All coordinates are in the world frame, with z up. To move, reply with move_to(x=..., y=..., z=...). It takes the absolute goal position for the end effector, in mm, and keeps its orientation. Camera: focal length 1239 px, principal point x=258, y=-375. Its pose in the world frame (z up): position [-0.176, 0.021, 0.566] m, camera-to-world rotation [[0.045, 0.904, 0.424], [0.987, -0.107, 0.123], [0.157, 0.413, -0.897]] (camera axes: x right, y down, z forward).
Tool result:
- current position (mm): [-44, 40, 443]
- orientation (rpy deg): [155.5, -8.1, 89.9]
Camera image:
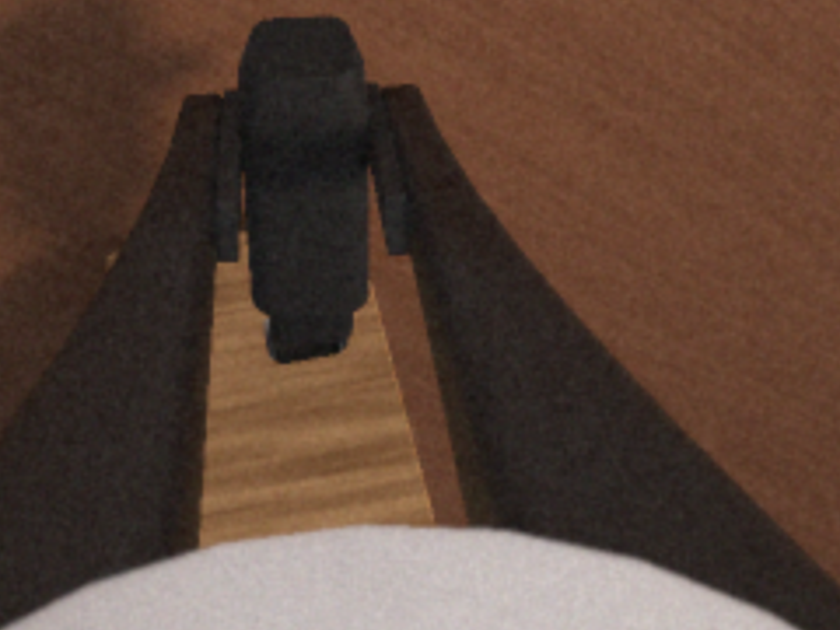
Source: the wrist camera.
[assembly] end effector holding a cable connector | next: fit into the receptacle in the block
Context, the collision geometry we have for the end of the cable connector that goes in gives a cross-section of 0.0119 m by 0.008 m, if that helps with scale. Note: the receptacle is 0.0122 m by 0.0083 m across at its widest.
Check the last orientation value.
[155.5, -8.1, 89.9]
